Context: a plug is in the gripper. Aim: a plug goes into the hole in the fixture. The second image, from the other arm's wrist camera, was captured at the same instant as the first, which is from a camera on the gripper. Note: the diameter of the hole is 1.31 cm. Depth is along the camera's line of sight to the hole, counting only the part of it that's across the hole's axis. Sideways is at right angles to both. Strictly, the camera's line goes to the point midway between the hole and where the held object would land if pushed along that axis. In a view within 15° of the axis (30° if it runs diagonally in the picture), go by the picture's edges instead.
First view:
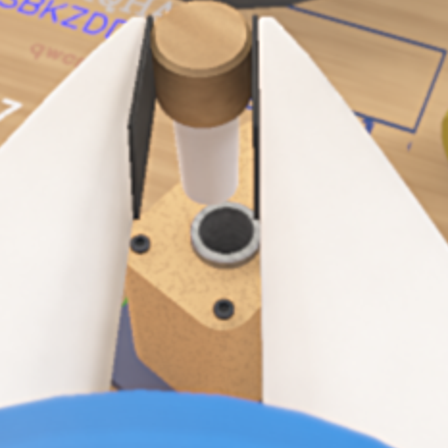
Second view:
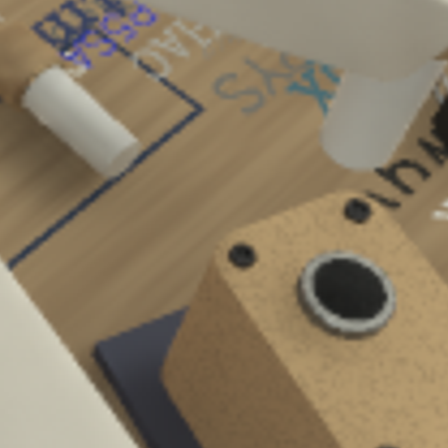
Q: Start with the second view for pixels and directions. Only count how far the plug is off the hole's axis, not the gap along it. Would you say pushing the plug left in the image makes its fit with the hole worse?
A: Yes
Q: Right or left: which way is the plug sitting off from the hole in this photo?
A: left
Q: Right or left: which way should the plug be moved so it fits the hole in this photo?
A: right
